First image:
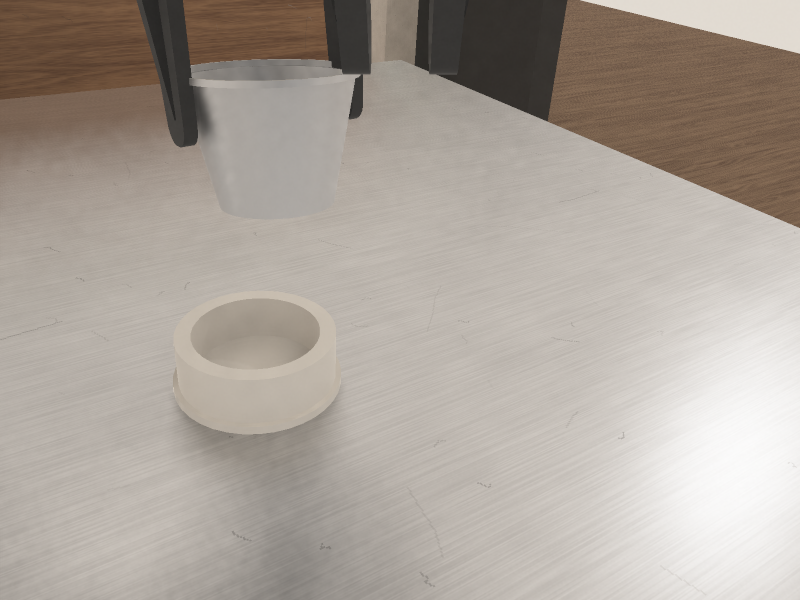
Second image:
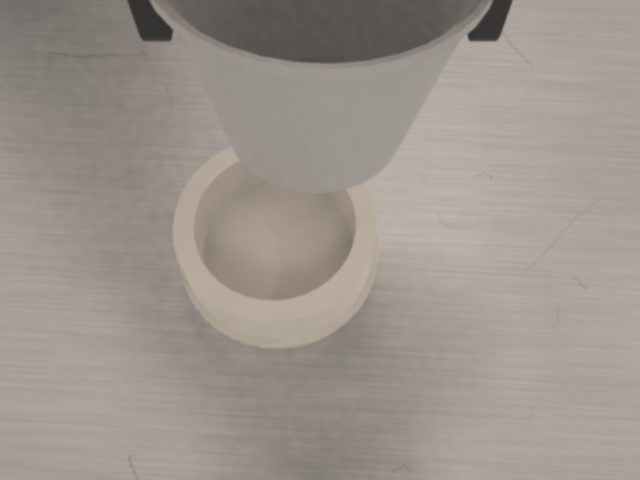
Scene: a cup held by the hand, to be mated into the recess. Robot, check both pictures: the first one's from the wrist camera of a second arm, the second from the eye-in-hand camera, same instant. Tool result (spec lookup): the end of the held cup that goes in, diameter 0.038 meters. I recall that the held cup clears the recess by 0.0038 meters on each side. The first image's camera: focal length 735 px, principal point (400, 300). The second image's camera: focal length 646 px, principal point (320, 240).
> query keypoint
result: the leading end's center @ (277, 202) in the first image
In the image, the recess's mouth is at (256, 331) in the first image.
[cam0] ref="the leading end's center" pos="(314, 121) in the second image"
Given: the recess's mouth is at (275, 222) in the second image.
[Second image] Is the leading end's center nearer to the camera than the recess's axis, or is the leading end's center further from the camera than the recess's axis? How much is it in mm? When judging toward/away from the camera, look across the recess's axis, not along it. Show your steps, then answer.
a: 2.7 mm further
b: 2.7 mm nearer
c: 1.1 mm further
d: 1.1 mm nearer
The second image: leading end at (314, 121), recess at (275, 222)
The first image: leading end at (277, 202), recess at (256, 331)
Let g be the gap along the axis, d the offset away from the second image's camera, and s the offset to the right in the second image
s ≈ 11.7 mm
In the second image it looks 20.4 mm out along the axis: 0.43 g + 0.9 d - 0.07 s = 20.4
In the first image it looks 42.8 mm out along the axis: 0.83 g + 0.48 d + 0.28 s = 42.8
Solving: g = 47.0 mm, d = 1.1 mm
So: c
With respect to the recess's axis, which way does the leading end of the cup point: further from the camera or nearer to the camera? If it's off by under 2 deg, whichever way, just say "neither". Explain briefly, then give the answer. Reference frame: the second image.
Leading end at (314, 121)
30 mm back along its center line: (318, 6)
If it were straight, that would be at (313, 23)
The difference has a component of 18.1 px further from the camera
At about 4.47 px/mm, that's 18.1 / 4.47 = 4.0 mm
Its top leans asin(4.0 / 30) = 8° that way, so its leading end points nearer to the camera
So: nearer
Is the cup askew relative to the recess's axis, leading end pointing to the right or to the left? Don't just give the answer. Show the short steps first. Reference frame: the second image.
Leading end at (314, 121)
30 mm back along its center line: (318, 6)
If it were straight, that would be at (313, 23)
The difference has a component of 6.8 px to the right
At about 5.72 px/mm, that's 6.8 / 5.72 = 1.2 mm
Its top leans asin(1.2 / 30) = 2° that way, so its leading end points to the left
So: left
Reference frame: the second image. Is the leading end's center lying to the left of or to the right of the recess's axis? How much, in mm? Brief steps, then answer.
Leading end at (314, 121), recess at (275, 222)
Gap along the axis ≈ 46.7 mm
Pushed straight in, it lands at (316, 215)
Its miss has a component of 41.6 px to the right
Scale that way ≈ 3.56 px/mm
Offset = 41.6 / 3.56 = 11.7 mm
So: right, 11.7 mm
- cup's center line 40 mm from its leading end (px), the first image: (268, 78)
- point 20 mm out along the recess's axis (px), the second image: (269, 189)
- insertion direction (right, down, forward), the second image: [0.00, 0.40, 0.92]
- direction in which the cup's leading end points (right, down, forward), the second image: [-0.03, 0.52, 0.85]
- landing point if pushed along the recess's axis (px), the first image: (281, 319)
